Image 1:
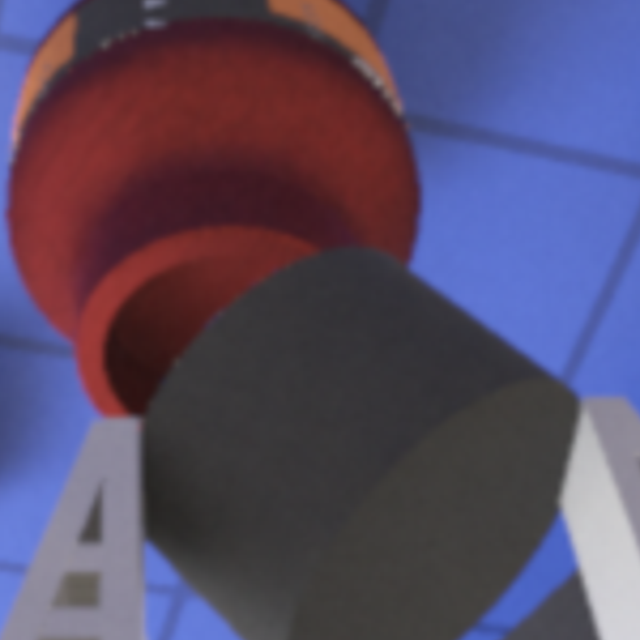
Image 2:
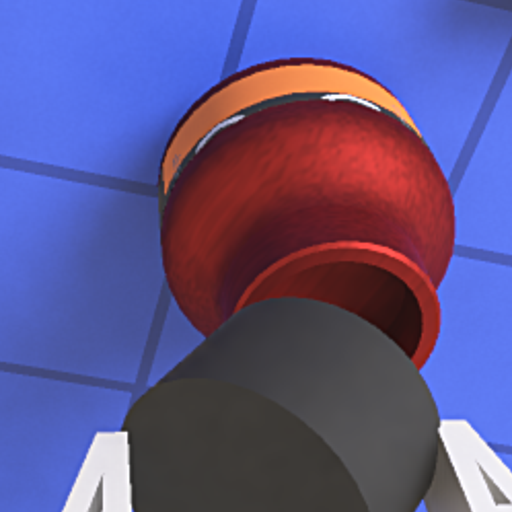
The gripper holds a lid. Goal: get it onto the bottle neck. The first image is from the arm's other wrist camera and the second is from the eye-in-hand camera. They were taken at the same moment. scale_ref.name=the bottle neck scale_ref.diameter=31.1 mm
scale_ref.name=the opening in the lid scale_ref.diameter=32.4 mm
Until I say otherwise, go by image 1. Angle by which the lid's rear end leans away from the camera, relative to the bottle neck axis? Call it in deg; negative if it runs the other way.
7

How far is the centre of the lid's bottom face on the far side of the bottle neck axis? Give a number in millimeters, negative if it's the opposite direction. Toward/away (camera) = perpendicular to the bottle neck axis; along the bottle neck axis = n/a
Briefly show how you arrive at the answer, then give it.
Image 1: leading end at x=281, y=409, bottle neck at x=226, y=356
Image 2: leading end at x=316, y=412, bottle neck at x=335, y=335
Let g be the gap along the axis, d the offset away from image 1's camera, and s the offset to the right in image 1
s ≈ 4.9 mm
In image 1 it looks 5.4 mm out along the axis: 0.62 g + 0.78 d - 0.02 s = 5.4
In image 2 it looks 9.4 mm out along the axis: 0.61 g - 0.77 d - 0.18 s = 9.4
Solving: g = 12.9 mm, d = -3.2 mm
So: -3.2

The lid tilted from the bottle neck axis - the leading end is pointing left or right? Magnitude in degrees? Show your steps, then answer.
Leading end at x=281, y=409
20 mm back along its center line: x=427, y=536
If it were straight, that would be at x=300, y=564
The difference has a component of 132.2 px right
At about 11.77 px/mm, that's 132.2 / 11.77 = 11.2 mm
Its rear end leans asin(11.2 / 20) = 34° that way, so its leading end points left
So: left, 34°

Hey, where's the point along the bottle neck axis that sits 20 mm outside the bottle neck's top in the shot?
x=237, y=492

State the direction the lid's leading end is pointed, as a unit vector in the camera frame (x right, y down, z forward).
[-0.59, -0.49, 0.64]

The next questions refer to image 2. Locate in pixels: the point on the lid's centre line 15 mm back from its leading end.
x=265, y=473

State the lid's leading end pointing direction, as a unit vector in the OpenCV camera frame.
[0.55, -0.44, 0.71]

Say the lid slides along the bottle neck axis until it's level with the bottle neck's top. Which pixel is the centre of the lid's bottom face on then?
x=302, y=356

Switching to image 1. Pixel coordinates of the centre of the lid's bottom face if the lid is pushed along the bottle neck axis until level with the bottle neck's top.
x=271, y=327

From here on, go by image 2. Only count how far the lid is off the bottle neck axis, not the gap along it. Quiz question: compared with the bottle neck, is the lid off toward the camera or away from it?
Away from it

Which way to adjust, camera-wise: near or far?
Near.
